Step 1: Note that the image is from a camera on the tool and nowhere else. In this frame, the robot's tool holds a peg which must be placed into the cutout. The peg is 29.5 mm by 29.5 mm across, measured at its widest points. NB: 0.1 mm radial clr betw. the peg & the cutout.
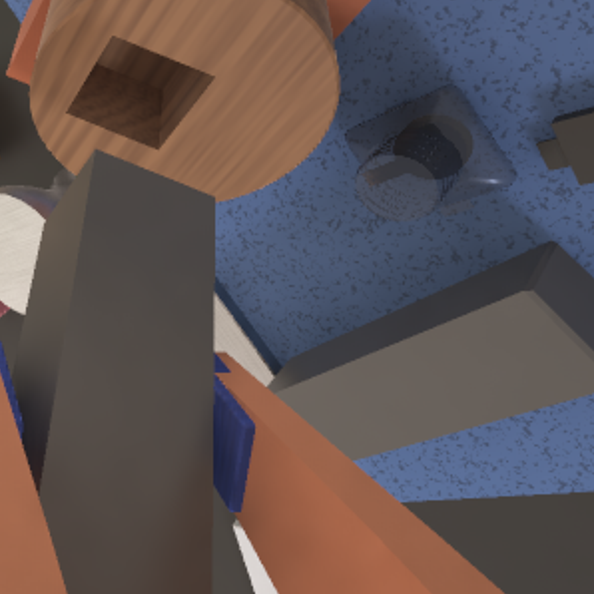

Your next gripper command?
It's lined up and straight, so guide it straight in.
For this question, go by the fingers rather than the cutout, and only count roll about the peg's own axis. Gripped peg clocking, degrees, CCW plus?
-14°
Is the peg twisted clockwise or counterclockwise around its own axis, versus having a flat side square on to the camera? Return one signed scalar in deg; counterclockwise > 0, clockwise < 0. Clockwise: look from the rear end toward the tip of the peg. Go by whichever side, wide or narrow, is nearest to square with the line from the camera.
-23
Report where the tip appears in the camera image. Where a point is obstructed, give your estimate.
(124, 207)
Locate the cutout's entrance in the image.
(136, 95)
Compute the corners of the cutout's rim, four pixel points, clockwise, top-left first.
(112, 35), (215, 77), (158, 150), (65, 112)
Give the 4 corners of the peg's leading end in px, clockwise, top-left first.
(98, 150), (207, 194), (148, 258), (50, 219)
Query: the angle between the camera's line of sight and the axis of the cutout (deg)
38
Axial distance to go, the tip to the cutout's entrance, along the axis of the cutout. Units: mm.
43.9 mm
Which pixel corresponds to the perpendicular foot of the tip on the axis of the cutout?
(124, 207)
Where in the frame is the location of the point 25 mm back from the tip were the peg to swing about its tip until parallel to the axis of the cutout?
(116, 288)
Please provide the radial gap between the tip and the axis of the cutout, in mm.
0.1
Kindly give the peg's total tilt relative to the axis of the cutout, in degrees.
0
